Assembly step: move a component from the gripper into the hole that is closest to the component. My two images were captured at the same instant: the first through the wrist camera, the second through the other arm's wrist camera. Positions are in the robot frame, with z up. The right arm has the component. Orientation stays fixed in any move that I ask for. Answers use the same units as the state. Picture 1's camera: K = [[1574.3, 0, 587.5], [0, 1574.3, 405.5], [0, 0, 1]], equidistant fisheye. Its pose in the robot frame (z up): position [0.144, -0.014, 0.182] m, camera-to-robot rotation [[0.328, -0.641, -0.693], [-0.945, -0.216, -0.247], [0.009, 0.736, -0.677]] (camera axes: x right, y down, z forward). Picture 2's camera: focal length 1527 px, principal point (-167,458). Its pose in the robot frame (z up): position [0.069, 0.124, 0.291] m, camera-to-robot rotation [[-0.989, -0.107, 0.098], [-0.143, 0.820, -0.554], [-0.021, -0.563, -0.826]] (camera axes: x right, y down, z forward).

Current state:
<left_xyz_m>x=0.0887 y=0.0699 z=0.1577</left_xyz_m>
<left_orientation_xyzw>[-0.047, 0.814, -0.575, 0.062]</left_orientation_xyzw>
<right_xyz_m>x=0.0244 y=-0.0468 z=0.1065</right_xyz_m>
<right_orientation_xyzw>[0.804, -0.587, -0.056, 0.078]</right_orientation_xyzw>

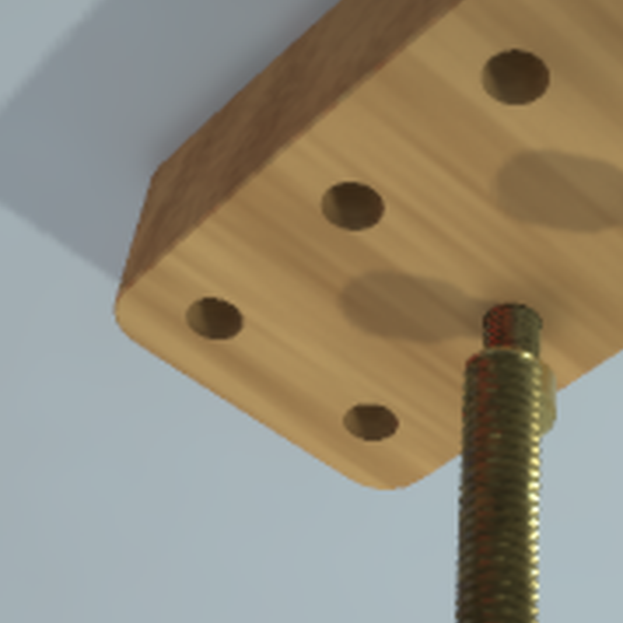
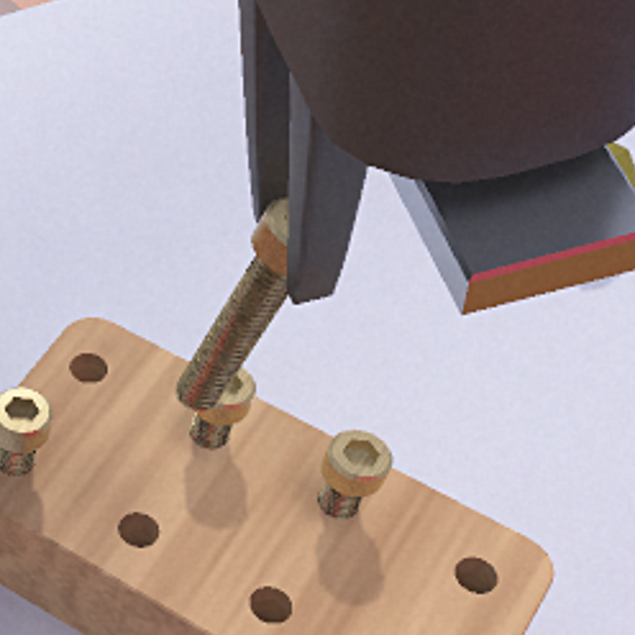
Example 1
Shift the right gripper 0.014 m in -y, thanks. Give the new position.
x=0.0244 y=-0.0608 z=0.1065
